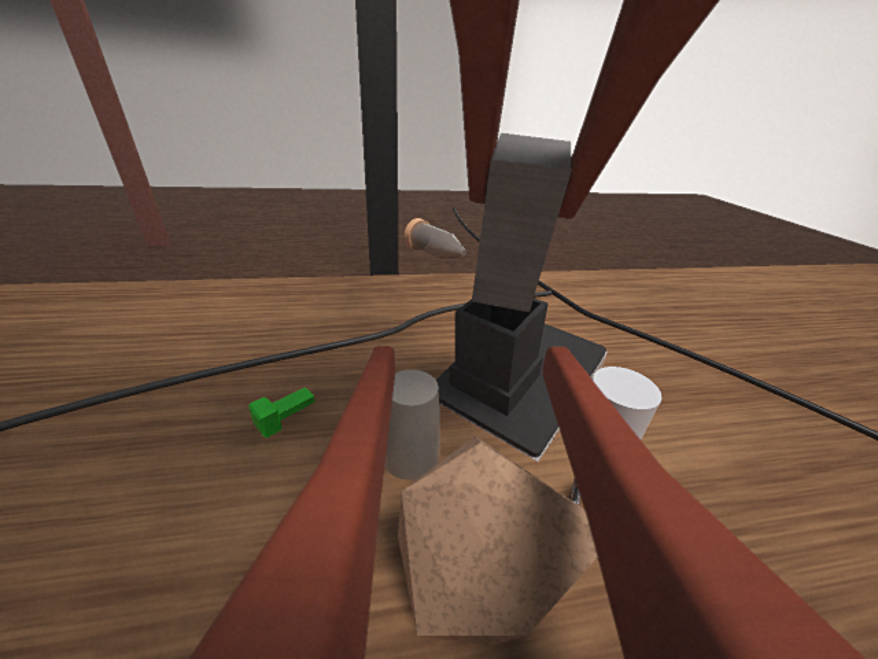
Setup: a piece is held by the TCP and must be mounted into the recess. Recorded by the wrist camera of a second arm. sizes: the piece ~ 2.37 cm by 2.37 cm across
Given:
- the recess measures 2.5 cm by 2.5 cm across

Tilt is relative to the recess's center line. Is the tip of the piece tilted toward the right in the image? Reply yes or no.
no
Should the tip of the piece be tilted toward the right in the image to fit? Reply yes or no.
yes
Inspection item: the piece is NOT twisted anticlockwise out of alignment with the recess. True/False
False
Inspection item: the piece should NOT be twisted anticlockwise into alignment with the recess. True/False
True
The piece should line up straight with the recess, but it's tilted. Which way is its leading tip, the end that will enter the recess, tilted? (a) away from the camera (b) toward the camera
a
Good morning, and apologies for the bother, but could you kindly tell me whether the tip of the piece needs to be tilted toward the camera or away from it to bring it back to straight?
Toward
